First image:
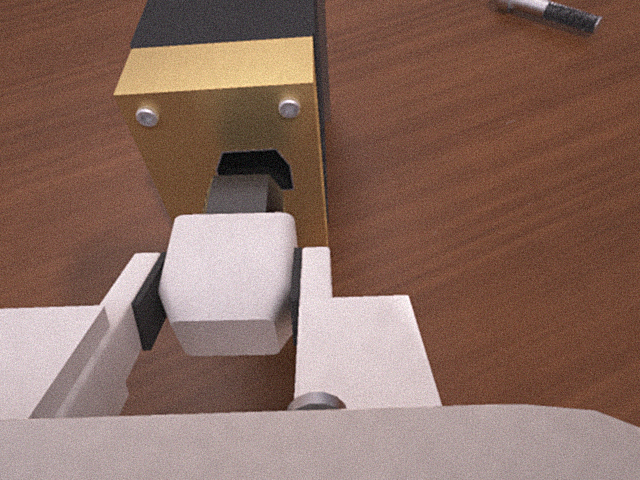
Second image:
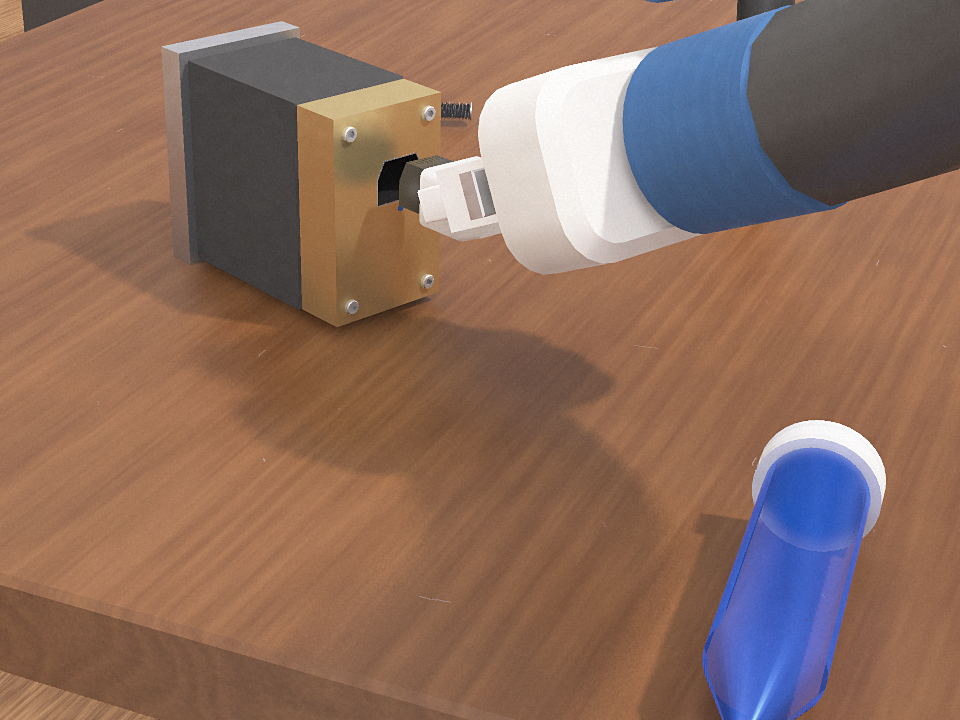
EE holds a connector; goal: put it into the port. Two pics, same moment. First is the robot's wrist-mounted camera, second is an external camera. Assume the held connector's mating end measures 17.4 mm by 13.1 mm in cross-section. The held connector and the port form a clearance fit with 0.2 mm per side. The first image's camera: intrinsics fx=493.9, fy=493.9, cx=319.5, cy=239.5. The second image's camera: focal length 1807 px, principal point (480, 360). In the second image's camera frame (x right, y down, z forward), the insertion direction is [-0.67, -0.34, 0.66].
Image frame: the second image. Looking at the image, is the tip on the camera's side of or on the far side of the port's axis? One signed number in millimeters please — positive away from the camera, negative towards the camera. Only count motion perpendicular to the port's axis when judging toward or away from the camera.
-2.2
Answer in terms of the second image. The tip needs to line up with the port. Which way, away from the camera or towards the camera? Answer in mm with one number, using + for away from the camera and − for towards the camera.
2.2
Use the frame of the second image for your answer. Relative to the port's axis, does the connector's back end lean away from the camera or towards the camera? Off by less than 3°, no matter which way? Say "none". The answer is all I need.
none
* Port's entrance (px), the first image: (254, 171)
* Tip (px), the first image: (245, 195)
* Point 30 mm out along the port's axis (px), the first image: (244, 272)
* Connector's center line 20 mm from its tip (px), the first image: (236, 266)
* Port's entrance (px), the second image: (400, 178)
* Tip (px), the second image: (420, 179)
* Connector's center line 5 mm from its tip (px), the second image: (431, 183)
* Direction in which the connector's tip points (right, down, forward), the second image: [-0.67, -0.32, 0.67]
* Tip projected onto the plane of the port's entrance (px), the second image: (398, 169)
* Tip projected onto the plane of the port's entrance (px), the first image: (248, 163)
